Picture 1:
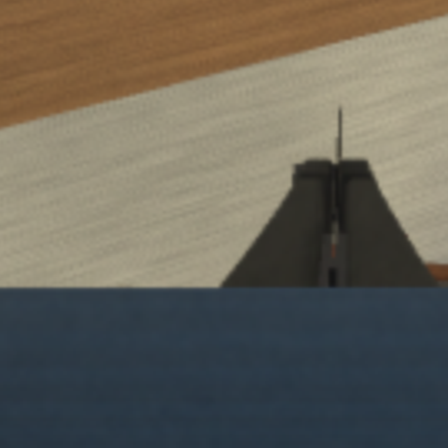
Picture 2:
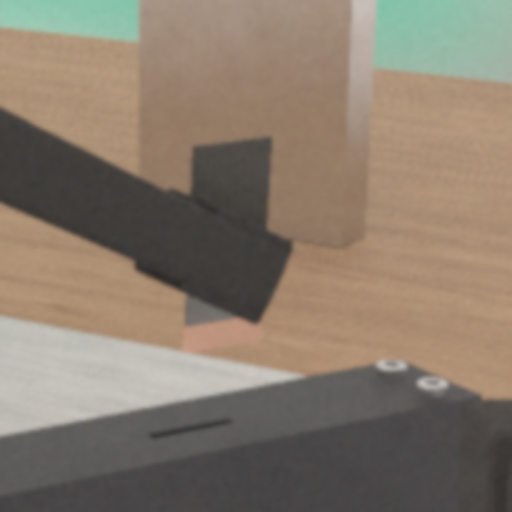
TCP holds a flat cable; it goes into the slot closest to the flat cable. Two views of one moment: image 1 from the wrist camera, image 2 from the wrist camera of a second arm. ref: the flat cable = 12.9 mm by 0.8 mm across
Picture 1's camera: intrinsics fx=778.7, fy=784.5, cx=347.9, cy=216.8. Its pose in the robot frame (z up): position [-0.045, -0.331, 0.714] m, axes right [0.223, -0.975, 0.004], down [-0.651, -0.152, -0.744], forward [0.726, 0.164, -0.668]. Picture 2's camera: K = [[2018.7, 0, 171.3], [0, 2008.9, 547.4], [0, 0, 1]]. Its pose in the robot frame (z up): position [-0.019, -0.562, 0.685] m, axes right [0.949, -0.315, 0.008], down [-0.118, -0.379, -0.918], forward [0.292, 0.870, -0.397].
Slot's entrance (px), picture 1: (332, 290)
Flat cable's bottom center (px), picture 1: (333, 236)
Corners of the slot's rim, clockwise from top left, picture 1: (329, 268), (336, 268), (335, 313), (328, 313)
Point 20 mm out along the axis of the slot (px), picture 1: (331, 224)
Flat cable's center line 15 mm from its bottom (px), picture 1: (336, 183)
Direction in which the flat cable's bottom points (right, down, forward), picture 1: [-0.06, 0.74, 0.67]
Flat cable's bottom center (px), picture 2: (222, 345)
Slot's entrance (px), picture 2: (191, 428)
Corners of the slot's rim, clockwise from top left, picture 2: (148, 434), (228, 418), (234, 421), (154, 437)
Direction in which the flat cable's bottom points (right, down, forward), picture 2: [-0.03, 0.90, 0.44]
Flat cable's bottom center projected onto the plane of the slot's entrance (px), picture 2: (221, 422)
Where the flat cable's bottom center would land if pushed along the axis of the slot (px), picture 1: (333, 274)

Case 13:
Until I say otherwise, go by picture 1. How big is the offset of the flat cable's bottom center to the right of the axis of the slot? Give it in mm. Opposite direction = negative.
0

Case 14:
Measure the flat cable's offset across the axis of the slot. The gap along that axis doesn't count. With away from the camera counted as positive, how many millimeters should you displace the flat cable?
-5 mm

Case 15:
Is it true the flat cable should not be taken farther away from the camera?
Yes

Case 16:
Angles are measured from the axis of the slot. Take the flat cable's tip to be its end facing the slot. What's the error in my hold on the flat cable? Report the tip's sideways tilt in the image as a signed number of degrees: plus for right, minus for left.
-3.2°

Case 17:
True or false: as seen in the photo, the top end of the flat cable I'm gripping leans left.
False

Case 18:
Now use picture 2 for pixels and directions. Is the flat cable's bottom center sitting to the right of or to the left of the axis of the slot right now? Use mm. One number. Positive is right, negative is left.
+4

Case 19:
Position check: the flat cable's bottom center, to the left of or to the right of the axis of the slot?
Right
